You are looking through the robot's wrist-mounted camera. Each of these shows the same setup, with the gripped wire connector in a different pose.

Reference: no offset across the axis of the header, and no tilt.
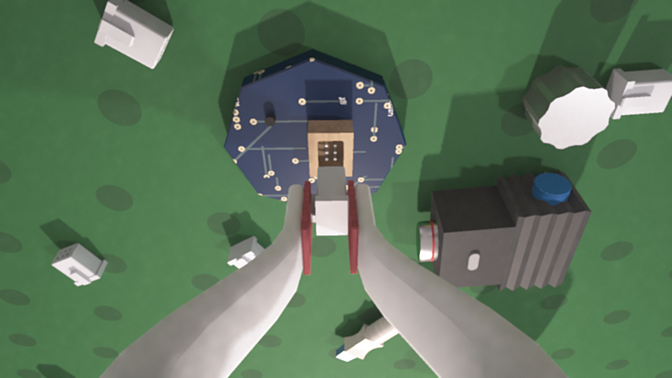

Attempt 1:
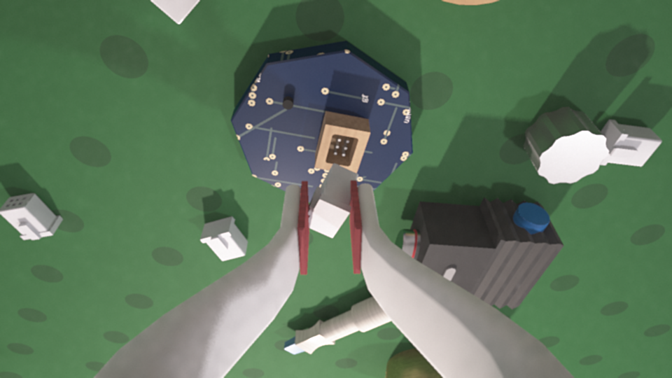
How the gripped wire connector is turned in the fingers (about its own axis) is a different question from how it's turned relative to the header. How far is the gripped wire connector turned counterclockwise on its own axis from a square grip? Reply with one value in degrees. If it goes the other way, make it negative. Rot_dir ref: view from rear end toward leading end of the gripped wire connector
-21

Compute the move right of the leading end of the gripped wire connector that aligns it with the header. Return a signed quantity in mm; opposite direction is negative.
0.9

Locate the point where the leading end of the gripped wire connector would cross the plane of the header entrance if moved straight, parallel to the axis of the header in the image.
[338, 153]

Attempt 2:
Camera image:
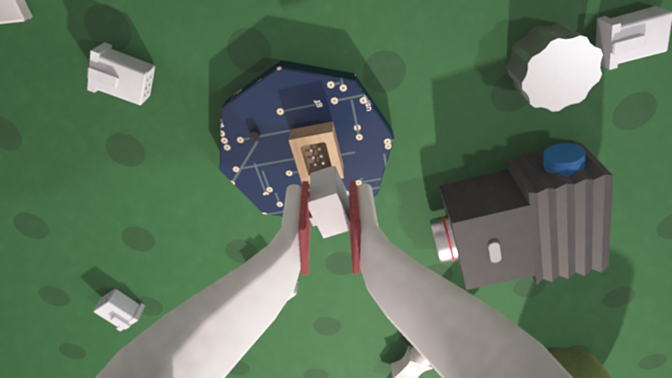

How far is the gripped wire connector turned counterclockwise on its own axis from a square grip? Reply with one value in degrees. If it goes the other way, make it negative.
20

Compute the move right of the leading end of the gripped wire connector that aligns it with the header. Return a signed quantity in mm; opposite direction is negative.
-4.0

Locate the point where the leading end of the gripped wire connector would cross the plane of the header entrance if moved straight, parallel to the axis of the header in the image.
[330, 163]

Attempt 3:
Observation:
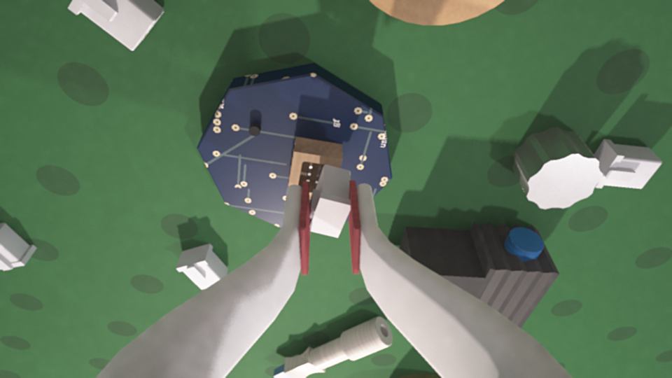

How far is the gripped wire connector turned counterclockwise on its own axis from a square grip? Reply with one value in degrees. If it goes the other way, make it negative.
-16

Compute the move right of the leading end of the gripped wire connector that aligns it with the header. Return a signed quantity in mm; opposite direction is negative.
-5.2

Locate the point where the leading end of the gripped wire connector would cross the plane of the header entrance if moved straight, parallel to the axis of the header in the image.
[332, 180]
